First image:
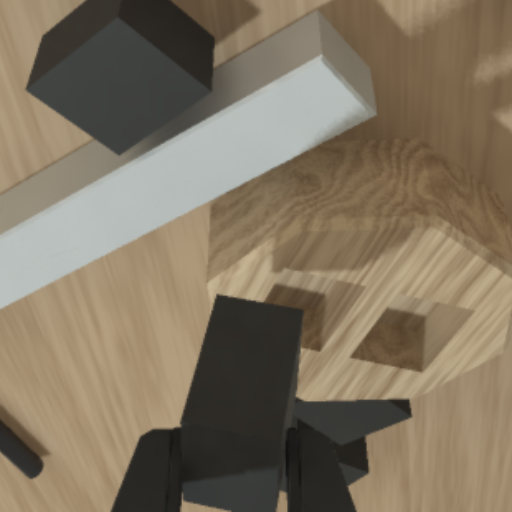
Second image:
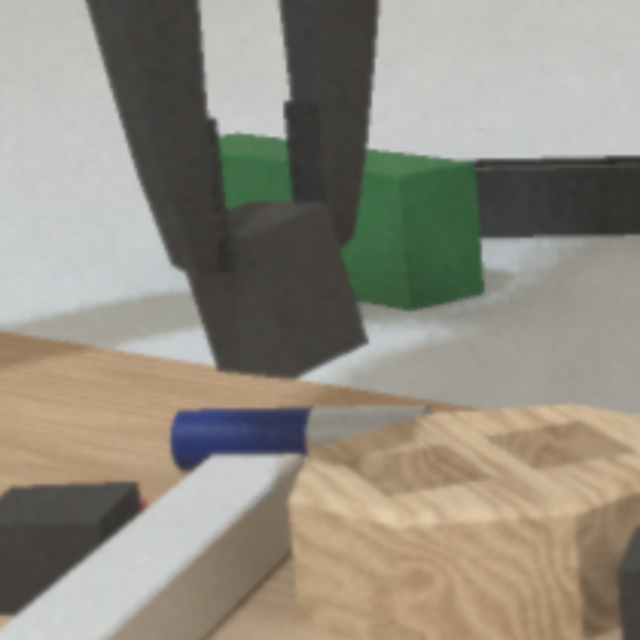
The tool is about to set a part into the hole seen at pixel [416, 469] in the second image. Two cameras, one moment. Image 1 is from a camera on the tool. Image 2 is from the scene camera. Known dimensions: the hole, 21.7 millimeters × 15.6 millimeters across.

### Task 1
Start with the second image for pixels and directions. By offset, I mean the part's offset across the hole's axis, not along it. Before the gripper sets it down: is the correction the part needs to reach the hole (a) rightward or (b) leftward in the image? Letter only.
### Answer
a

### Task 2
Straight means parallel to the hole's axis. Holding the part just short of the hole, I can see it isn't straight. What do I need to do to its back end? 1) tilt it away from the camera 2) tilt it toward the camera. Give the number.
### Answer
1

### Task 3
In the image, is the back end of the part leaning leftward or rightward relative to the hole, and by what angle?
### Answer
Leftward, 12°

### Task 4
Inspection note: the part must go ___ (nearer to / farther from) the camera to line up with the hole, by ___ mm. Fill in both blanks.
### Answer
Nearer to, 7.8 mm
